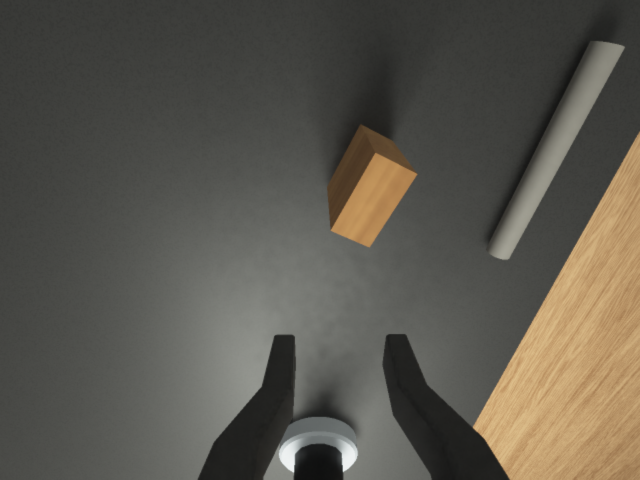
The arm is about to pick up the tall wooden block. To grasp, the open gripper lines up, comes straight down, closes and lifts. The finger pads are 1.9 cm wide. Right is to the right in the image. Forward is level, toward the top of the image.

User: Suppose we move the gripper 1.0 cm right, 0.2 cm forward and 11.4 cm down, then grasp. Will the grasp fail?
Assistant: Yes.

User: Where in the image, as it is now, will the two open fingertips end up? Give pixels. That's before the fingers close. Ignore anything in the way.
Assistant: (317, 221) and (369, 221)

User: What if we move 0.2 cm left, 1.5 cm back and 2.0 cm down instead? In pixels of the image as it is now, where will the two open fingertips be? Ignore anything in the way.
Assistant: (295, 342) and (371, 341)

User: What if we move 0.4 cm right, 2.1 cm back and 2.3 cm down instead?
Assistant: (306, 345) and (379, 345)
